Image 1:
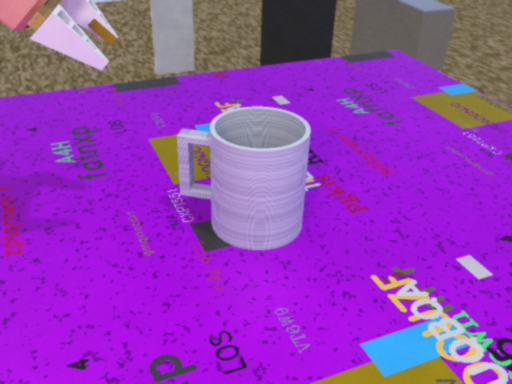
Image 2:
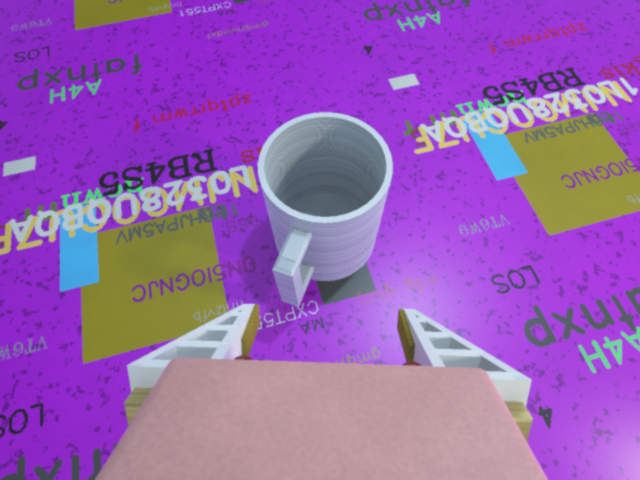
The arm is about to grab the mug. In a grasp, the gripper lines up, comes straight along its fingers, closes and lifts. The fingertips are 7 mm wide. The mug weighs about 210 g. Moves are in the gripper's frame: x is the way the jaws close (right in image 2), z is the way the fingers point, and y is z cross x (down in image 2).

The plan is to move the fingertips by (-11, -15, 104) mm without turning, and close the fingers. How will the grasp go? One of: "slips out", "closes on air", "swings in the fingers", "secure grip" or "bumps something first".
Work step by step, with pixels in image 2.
Open fingertips: (272, 197) and (352, 199)
Their height above the table: 86 mm
Way in: a finger hits the mug at (357, 208).
Answer: bumps something first
